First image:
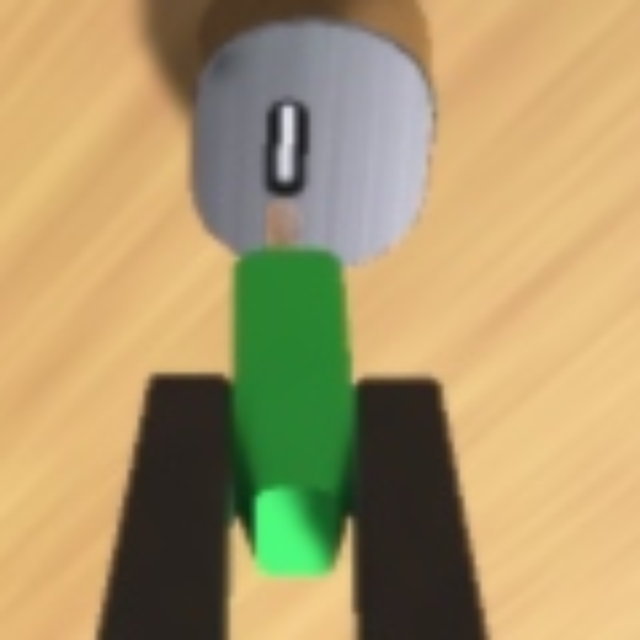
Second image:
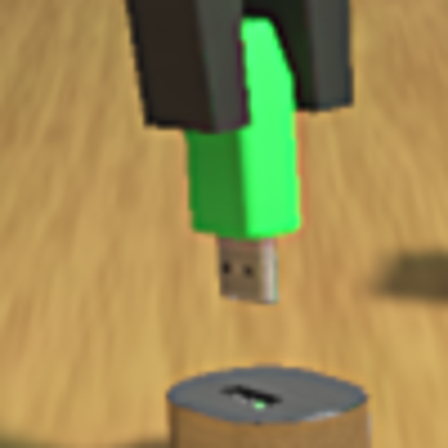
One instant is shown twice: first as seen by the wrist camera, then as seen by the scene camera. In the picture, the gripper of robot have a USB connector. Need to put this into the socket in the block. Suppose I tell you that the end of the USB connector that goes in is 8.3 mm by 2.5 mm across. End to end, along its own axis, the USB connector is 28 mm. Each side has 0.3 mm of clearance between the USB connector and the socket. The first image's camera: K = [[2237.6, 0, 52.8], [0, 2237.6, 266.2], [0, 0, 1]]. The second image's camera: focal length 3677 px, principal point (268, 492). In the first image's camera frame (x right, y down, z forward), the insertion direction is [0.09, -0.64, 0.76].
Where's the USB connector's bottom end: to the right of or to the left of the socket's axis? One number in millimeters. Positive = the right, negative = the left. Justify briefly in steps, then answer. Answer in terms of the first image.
Tip at (284, 247), socket at (286, 149)
Gap along the axis ≈ 10.1 mm
Pushed straight in, it lands at (286, 157)
Its miss has a component of 0.5 px to the left
Scale that way ≈ 14.03 px/mm
Offset = 0.5 / 14.03 = 0.0 mm
Answer: 0.0
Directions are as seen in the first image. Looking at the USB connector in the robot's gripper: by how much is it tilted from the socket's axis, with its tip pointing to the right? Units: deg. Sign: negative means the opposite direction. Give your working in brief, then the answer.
Tip at (284, 247)
20 mm back along its center line: (292, 442)
If it were straight, that would be at (280, 453)
The difference has a component of 11.7 px to the right
At about 16.38 px/mm, that's 11.7 / 16.38 = 0.7 mm
Its rear end leans asin(0.7 / 20) = 2° that way, so its tip points to the left
Answer: -2
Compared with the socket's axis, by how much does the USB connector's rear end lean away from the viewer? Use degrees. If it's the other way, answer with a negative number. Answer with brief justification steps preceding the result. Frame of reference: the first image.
Tip at (284, 247)
20 mm back along its center line: (292, 442)
If it were straight, that would be at (280, 453)
The difference has a component of 11.2 px toward the viewer
At about 11.64 px/mm, that's 11.2 / 11.64 = 1.0 mm
Its rear end leans asin(1.0 / 20) = 3° that way, so its tip points away from the viewer
Answer: -3
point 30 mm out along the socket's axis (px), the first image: (281, 444)
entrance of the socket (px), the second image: (251, 395)
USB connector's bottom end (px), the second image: (249, 299)
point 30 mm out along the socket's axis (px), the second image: (233, 104)
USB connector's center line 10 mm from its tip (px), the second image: (243, 201)
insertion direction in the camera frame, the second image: [0.06, 0.96, 0.29]
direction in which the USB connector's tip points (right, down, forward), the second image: [0.06, 0.97, 0.23]
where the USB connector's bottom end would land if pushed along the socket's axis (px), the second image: (255, 396)
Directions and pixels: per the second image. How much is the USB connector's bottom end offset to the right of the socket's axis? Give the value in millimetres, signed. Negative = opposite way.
0.4
